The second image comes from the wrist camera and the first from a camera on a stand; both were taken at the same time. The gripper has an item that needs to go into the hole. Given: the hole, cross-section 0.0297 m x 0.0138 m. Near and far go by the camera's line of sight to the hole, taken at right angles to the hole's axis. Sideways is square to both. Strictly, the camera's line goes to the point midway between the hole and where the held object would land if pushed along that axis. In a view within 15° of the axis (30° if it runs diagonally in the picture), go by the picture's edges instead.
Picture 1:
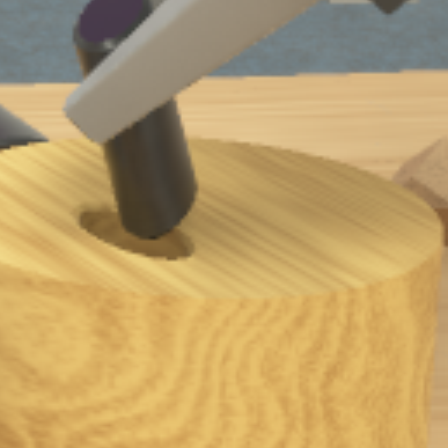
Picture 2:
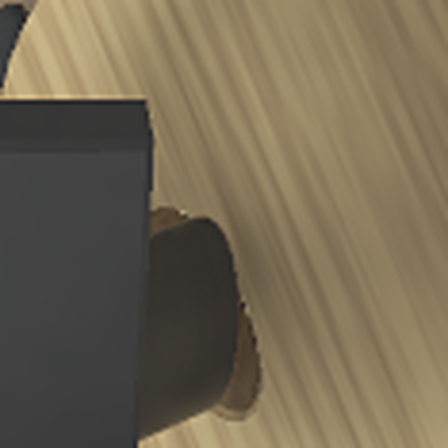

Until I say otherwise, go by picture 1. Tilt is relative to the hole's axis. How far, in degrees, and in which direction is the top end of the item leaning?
15.6° to the left

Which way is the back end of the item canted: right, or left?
It's canted left.

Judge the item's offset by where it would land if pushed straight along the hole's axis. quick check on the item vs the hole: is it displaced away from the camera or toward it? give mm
away from the camera, 2.7 mm

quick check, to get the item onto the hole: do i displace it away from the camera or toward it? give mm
toward the camera, 2.7 mm

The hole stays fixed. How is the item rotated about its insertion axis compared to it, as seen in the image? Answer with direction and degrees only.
clockwise 37.3 degrees

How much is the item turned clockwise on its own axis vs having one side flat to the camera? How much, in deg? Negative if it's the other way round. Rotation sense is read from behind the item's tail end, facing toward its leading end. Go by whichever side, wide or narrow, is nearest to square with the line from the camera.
11.6

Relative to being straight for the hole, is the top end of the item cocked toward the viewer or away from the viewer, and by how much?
Toward the viewer, 5.9°

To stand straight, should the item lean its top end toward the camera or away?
away

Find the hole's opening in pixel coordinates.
(132, 230)

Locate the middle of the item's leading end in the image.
(160, 206)

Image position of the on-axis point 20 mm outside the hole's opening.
(137, 120)

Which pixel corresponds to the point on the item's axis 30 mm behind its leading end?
(120, 50)

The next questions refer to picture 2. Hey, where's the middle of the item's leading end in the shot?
(210, 314)

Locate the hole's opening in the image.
(196, 313)

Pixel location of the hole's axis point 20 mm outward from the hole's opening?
(98, 366)

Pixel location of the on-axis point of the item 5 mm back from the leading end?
(178, 327)

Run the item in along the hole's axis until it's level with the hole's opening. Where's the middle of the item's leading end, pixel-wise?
(227, 304)

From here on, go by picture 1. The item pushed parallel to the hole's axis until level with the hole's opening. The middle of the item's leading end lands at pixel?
(159, 227)
